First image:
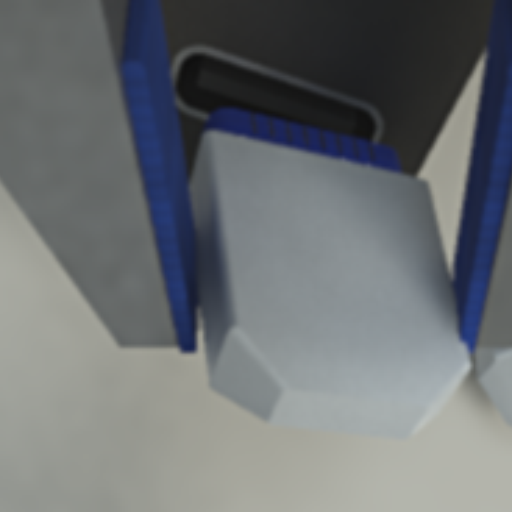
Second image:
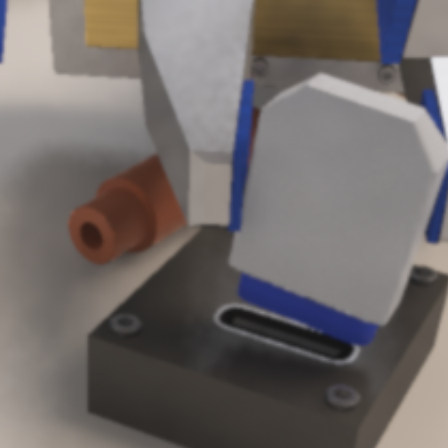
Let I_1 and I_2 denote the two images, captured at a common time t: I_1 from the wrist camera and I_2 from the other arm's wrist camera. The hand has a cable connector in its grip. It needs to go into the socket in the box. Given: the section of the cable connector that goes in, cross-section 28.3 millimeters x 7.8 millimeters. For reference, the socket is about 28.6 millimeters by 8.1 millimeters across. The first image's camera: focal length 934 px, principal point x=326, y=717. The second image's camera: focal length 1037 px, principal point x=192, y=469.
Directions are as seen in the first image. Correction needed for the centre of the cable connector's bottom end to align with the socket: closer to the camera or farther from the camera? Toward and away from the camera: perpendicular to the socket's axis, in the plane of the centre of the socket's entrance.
closer

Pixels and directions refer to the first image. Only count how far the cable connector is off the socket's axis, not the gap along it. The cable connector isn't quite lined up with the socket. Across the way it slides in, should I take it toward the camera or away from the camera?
toward

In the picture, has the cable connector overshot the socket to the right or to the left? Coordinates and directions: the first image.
It has overshot to the right.

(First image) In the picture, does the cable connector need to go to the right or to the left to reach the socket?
It needs to go to the left.

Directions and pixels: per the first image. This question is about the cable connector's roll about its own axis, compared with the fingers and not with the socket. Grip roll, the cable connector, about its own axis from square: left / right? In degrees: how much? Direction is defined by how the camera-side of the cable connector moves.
21° right

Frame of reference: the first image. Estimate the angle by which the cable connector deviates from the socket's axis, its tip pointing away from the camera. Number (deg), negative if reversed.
-1

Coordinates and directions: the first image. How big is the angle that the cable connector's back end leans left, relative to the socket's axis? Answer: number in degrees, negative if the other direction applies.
-6
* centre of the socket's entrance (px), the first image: x=278, y=108
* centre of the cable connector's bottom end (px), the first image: x=302, y=151
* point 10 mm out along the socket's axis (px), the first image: x=279, y=161
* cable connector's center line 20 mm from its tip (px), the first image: x=322, y=264
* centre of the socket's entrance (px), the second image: x=285, y=333
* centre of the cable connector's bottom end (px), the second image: x=305, y=314
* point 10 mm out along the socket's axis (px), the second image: x=291, y=290
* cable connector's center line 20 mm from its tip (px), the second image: x=330, y=223
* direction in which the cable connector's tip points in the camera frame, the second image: [-0.16, 0.73, 0.67]
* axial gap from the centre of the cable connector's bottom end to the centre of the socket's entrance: 6.0 mm
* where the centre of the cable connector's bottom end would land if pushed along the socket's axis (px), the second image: x=301, y=339
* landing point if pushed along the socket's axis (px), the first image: x=301, y=120

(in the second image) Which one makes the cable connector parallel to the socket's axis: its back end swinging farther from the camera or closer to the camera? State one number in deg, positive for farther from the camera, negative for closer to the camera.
1
